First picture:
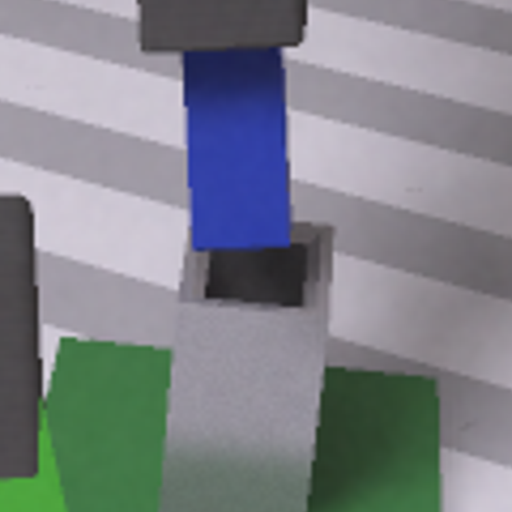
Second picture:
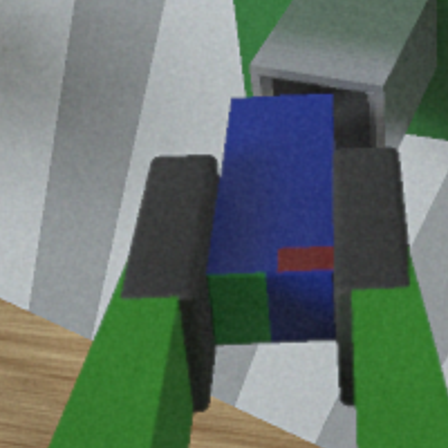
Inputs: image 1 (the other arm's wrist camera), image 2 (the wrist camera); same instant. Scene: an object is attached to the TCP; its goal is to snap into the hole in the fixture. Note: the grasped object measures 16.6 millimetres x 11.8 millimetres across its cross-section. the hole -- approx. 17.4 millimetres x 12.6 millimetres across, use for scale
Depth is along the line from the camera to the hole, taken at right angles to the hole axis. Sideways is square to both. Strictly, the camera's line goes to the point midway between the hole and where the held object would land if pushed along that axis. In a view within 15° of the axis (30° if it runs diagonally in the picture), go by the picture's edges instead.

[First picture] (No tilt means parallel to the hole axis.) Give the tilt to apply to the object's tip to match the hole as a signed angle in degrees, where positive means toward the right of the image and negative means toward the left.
-9°

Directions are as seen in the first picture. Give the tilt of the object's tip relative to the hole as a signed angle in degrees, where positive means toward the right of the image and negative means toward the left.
+9°

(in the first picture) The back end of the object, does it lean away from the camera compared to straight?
Yes

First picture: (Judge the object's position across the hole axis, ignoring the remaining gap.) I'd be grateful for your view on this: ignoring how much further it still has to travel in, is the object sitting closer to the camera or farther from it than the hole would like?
closer

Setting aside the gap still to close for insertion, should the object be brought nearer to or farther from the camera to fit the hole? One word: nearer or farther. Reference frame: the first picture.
farther

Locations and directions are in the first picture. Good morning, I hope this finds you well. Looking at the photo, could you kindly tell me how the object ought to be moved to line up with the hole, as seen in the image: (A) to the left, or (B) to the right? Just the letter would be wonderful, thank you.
B

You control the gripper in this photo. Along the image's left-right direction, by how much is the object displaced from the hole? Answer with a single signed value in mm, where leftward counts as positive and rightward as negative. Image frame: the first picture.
+2 mm

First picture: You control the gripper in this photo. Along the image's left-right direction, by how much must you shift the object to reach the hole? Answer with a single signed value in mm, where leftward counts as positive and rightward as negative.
-2 mm
